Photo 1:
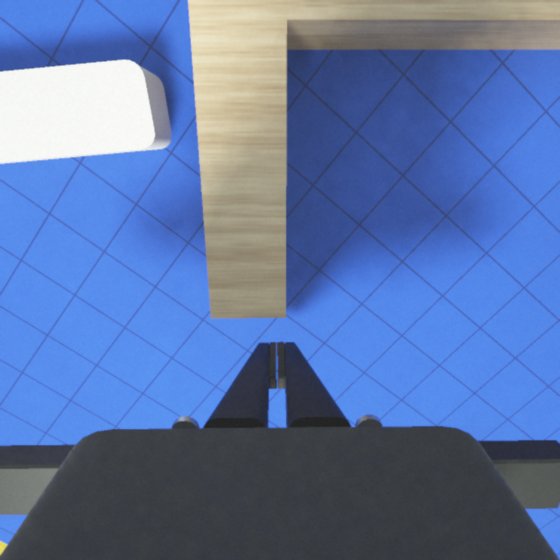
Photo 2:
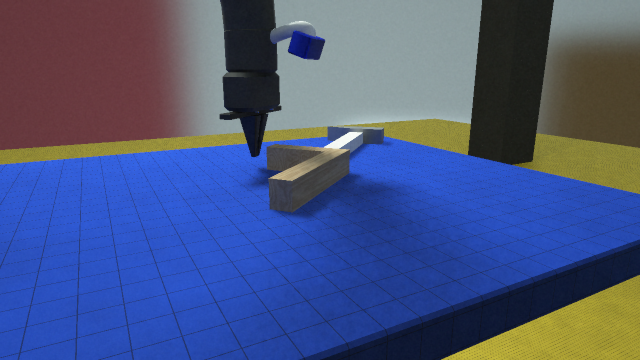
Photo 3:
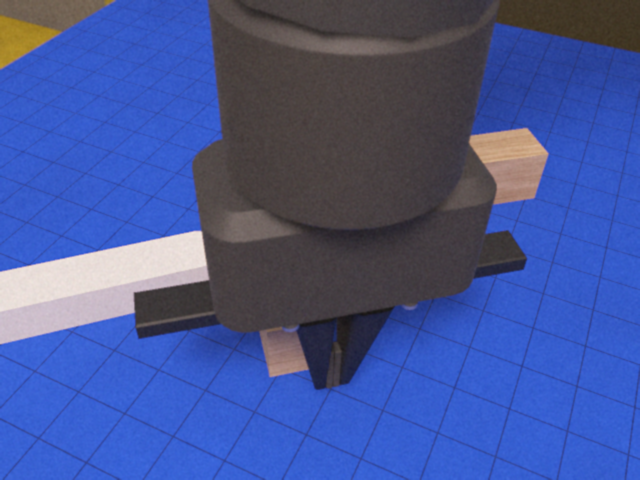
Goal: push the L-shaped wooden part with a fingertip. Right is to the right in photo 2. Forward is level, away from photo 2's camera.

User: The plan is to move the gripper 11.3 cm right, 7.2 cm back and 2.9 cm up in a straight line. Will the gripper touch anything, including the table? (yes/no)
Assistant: yes
